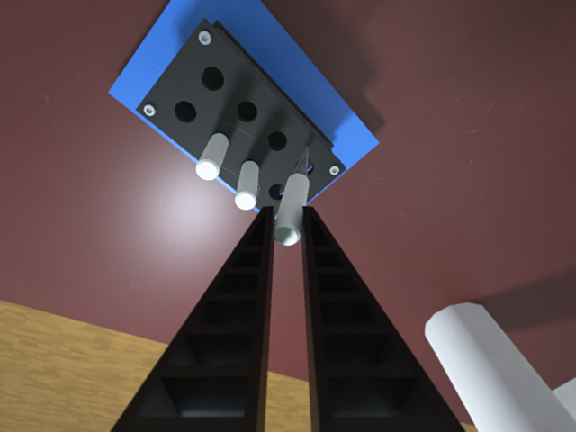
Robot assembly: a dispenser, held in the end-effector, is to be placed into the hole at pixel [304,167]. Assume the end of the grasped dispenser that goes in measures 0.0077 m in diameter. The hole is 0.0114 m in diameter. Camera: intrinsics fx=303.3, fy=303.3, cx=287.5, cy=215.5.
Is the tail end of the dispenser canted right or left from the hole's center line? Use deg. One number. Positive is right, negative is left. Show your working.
Tip at [307, 147]
50 mm back along its center line: [296, 191]
If it were straight, that would be at [318, 186]
The difference has a component of 23.0 px left
At about 2.29 px/mm, that's 23.0 / 2.29 = 10.0 mm
Its tail end leans asin(10.0 / 50) = 12° that way, so its tip points right
Final answer: -12
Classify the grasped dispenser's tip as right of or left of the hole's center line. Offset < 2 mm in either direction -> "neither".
Right
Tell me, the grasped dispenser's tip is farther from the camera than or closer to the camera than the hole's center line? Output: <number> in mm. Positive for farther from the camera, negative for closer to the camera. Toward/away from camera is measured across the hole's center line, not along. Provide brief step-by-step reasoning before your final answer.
Tip at [307, 147], hole at [304, 167]
Gap along the axis ≈ 0.3 mm
Pushed straight in, it lands at [307, 147]
Its miss has a component of 19.2 px closer to the camera
Scale that way ≈ 1.6 px/mm
Offset = 19.2 / 1.6 = 12.0 mm
Final answer: -12.0
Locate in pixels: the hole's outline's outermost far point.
[306, 176]
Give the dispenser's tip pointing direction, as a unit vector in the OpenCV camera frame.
[0.14, -0.57, 0.81]
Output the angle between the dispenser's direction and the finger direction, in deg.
8°
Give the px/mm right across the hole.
1.7
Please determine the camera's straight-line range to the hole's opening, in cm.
18.4 cm
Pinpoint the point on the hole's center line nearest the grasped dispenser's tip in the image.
[304, 168]
